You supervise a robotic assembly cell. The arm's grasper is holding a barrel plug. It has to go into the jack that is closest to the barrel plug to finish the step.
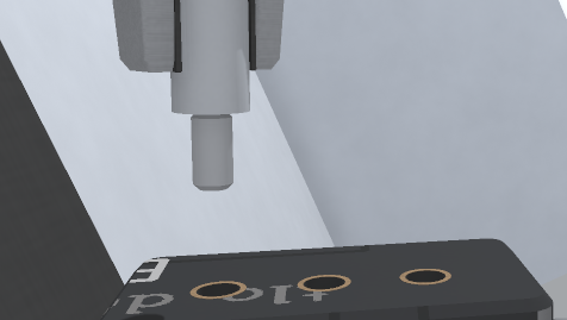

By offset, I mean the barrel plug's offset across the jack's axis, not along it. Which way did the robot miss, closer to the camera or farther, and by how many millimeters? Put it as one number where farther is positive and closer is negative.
-2 mm

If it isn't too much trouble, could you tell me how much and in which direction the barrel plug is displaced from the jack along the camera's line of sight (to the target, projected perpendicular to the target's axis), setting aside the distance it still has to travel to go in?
2 mm toward the camera

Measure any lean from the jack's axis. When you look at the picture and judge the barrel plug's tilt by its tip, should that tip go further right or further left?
The tip should go further right.

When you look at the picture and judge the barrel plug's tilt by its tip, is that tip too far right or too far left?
The tip is too far left.
